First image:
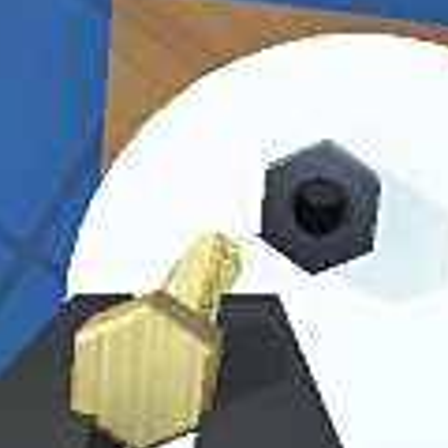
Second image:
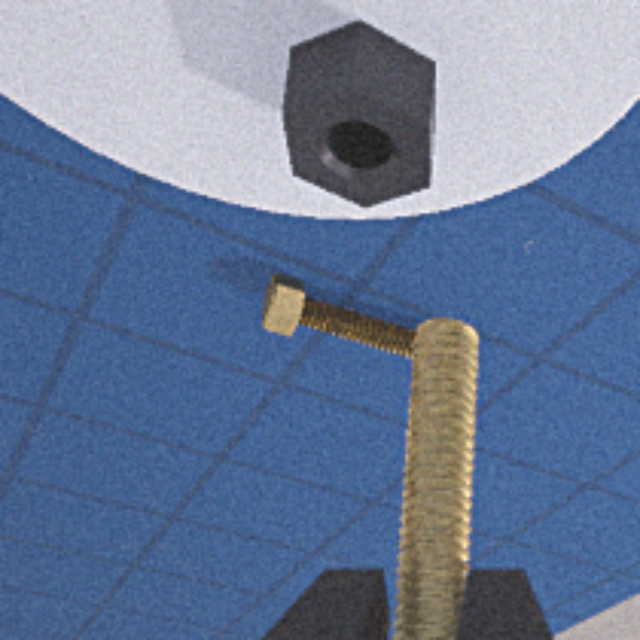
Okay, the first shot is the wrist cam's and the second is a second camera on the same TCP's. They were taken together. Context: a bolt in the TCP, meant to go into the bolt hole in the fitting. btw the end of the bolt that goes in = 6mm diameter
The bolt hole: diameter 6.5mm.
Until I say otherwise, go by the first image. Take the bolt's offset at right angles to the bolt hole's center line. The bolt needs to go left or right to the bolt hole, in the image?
Right
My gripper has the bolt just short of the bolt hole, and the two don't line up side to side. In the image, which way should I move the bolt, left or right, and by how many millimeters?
Right, 10 mm
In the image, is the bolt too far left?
Yes
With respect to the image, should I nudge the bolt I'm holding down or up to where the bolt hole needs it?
up
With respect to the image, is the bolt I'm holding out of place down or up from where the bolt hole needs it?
down
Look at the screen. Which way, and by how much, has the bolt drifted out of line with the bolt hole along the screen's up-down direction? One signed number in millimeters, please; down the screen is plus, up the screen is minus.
+1 mm
